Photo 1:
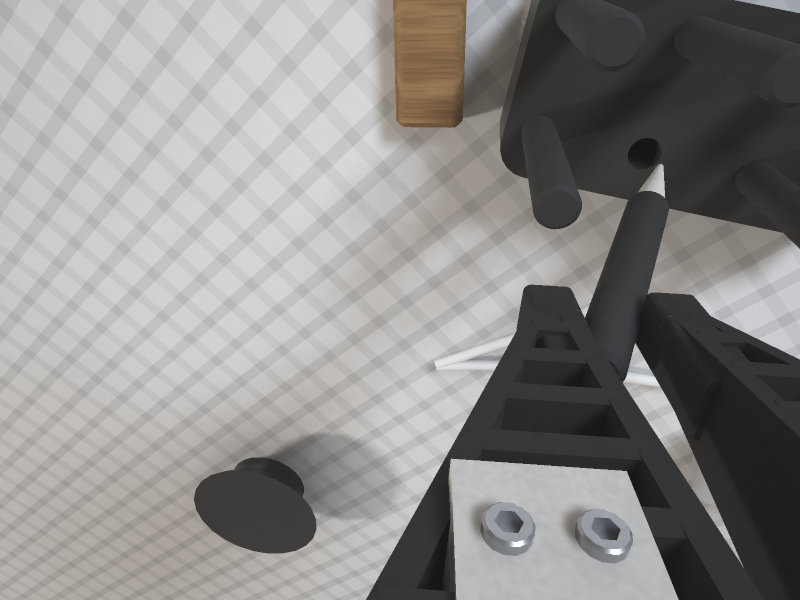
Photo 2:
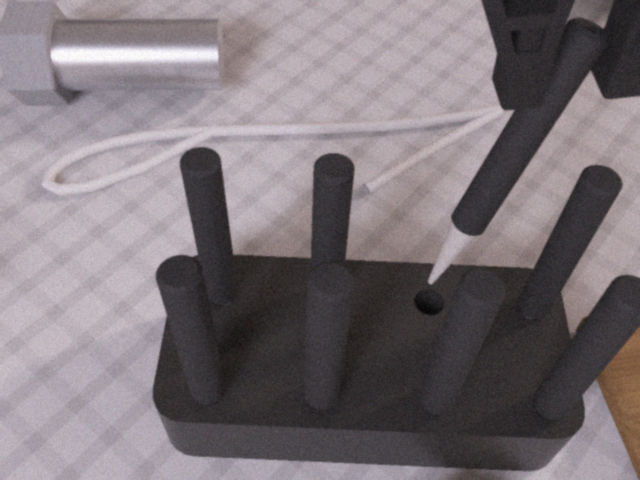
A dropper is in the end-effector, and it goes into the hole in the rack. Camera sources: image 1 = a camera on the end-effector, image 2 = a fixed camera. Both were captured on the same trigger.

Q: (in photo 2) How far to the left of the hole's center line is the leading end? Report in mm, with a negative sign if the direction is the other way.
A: 1
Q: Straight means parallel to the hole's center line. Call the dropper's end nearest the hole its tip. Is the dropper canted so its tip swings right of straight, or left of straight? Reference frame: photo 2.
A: Left
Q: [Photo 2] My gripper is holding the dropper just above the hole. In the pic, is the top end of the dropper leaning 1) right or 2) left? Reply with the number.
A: 1
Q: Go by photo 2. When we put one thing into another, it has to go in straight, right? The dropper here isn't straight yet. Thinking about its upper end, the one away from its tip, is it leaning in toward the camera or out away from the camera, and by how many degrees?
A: Out away from the camera, 17 degrees.
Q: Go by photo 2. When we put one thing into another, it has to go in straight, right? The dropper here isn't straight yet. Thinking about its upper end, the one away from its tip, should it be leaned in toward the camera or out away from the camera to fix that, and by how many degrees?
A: In toward the camera, 17 degrees.
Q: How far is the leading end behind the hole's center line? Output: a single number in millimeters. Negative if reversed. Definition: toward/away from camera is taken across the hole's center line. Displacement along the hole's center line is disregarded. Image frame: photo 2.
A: -1
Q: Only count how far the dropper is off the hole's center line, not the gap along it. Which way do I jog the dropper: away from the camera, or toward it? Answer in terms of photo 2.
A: away
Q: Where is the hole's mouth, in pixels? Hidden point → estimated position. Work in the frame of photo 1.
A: (644, 153)
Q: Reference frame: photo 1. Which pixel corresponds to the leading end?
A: (660, 166)
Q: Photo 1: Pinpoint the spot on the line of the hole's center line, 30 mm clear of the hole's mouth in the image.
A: (671, 188)
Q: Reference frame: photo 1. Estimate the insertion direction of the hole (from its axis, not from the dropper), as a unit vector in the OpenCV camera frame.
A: [0.14, -0.52, 0.84]
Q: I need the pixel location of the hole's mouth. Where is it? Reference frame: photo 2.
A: (429, 302)
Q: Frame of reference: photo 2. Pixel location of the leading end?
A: (430, 282)
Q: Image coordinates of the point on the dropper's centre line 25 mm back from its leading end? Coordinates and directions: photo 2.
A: (468, 222)
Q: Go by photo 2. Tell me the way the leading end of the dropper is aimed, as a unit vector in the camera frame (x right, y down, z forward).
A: [-0.32, 0.71, 0.63]
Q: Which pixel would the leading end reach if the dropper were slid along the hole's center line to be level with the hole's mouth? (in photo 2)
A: (424, 302)
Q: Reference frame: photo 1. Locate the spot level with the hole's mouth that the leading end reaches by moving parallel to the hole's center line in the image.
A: (650, 153)
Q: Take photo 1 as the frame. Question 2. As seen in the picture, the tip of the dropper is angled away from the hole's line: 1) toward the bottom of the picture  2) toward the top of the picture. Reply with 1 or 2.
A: 2
